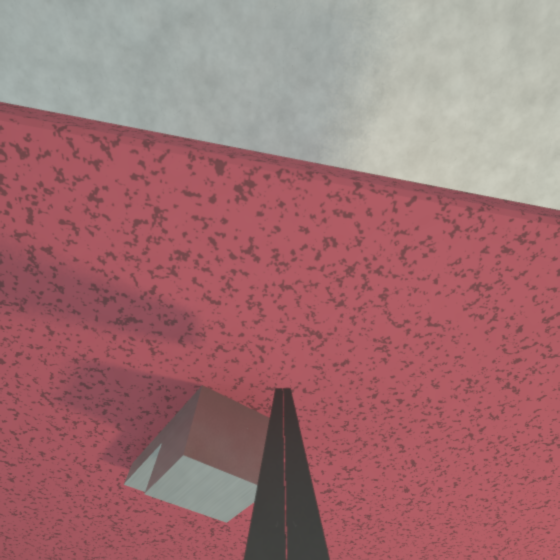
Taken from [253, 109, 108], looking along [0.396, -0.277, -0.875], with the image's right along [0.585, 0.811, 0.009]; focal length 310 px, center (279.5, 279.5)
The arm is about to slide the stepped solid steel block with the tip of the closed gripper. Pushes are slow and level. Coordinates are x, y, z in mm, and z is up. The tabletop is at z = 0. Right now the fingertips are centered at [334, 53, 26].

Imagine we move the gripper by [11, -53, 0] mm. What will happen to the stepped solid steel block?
It slides, and turns counterclockwise by about 5° (seen from above).
